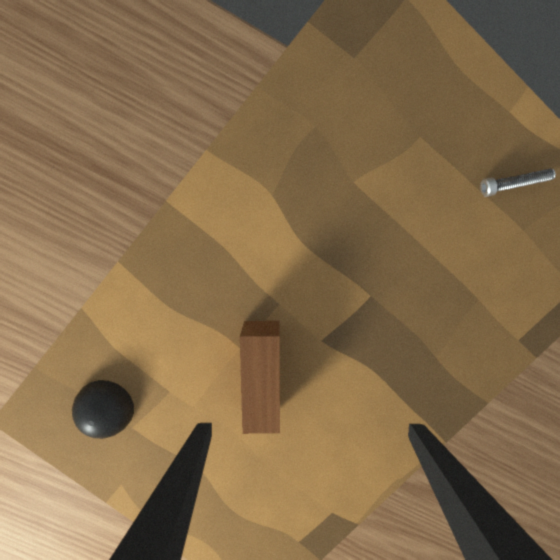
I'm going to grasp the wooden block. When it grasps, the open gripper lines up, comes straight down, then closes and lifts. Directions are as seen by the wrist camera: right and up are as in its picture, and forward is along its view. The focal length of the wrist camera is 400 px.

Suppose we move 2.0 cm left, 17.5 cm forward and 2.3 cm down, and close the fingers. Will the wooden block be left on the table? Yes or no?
No

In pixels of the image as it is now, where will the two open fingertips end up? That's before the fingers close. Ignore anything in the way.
(224, 373) and (307, 374)

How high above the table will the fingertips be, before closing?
0.6 cm
